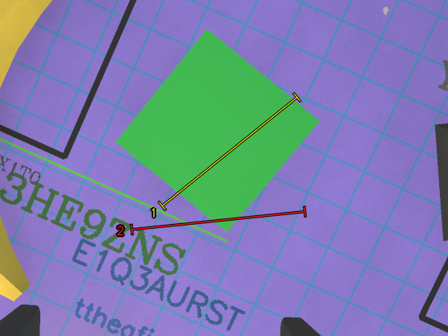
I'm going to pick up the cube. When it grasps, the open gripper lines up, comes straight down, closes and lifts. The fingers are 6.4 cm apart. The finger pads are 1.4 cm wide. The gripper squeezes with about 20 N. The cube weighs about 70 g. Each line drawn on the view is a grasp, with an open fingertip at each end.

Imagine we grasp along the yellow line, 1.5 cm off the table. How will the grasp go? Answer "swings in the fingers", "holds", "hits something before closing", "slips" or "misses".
holds
